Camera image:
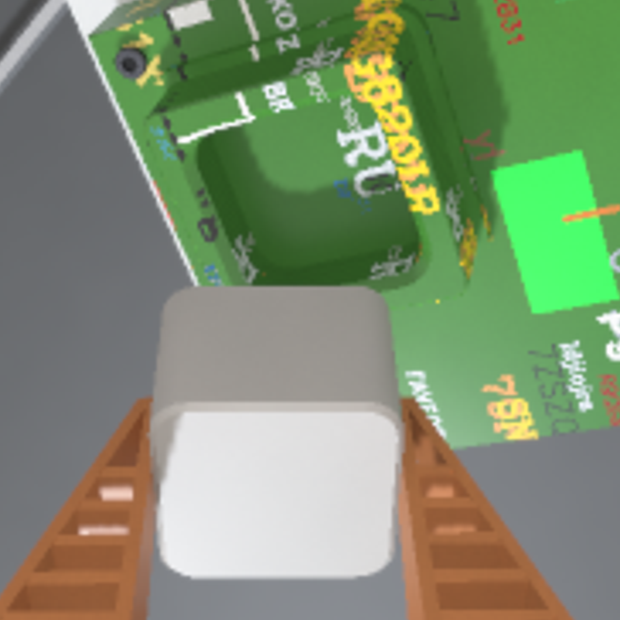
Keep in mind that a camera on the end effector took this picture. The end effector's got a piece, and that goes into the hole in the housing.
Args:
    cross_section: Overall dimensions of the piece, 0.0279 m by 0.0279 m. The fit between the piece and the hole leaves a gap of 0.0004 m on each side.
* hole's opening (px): (306, 208)
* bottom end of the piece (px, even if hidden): (276, 371)
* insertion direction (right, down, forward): [0.23, -0.58, 0.78]
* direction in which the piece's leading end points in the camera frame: [0.00, -0.64, 0.77]
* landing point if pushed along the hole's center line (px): (326, 246)
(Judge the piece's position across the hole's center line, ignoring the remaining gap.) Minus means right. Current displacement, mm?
-5.0 mm
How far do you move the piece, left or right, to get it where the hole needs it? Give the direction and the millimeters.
5.0 mm left
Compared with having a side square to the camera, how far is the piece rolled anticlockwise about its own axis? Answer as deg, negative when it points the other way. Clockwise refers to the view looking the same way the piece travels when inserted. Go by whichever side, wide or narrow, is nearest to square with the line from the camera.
0.0
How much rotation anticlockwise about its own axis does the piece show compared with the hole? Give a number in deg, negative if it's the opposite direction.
-21.0
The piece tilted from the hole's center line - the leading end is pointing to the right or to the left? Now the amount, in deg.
13.8 degrees left
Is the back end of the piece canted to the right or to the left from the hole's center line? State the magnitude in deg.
13.8 degrees right
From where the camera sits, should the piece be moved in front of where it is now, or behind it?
in front
